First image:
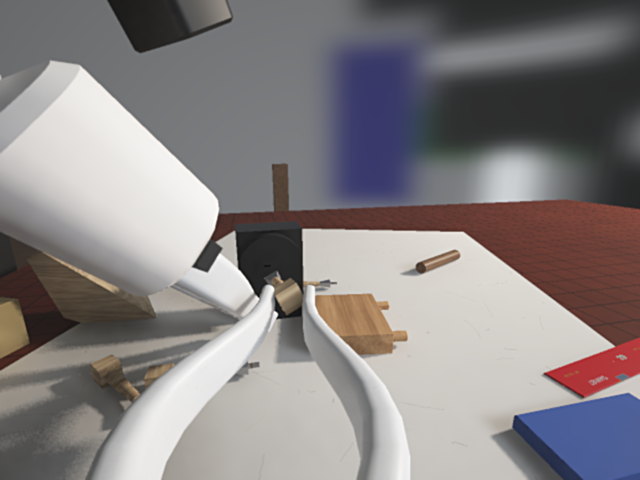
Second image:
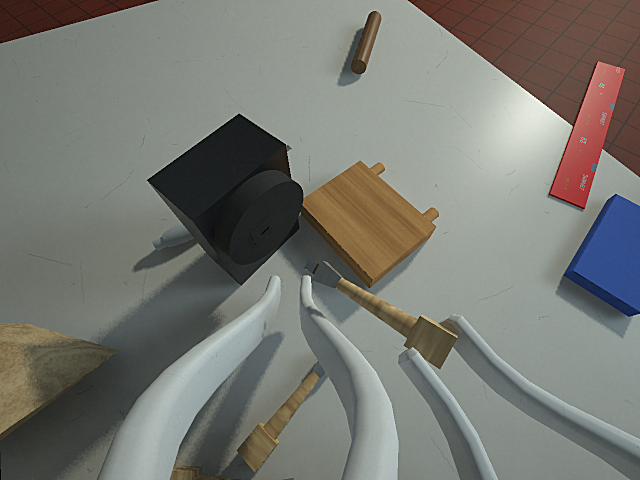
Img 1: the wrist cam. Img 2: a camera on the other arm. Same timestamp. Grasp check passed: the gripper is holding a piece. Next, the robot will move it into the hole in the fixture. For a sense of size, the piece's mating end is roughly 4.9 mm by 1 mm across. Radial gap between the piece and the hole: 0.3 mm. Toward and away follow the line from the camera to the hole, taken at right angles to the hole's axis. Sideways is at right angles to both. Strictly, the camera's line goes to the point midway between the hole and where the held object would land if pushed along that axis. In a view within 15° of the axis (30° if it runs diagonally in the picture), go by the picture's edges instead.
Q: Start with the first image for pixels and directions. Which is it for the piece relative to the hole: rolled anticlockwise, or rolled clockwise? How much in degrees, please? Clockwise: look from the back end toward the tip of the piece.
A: Can't tell exactly from this view: somewhere between 10 deg anticlockwise and 48 deg anticlockwise. I'd look again from closer, or from another side.

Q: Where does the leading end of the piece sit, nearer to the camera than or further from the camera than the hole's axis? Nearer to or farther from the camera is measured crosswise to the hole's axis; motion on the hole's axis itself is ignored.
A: nearer

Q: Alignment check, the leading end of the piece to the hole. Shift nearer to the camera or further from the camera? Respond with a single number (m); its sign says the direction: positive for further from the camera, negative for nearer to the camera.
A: 0.0017

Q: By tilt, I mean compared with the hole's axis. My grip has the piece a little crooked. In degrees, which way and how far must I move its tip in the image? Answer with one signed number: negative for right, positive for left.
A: -6°

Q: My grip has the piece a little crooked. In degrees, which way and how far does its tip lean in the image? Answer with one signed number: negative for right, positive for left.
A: 6°

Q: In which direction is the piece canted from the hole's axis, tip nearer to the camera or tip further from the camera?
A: further
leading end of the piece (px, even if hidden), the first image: [270, 275]
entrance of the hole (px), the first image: [267, 265]
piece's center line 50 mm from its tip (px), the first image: [286, 293]
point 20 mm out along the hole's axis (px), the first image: [269, 275]
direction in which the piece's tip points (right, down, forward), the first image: [-0.30, -0.08, 0.95]
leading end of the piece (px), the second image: [307, 263]
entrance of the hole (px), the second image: [265, 230]
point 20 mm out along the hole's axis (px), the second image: [297, 256]
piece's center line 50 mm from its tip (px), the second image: [415, 330]
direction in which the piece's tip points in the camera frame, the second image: [-0.79, -0.43, 0.44]
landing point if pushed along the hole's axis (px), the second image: [264, 228]
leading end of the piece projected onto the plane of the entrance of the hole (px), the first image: [267, 263]
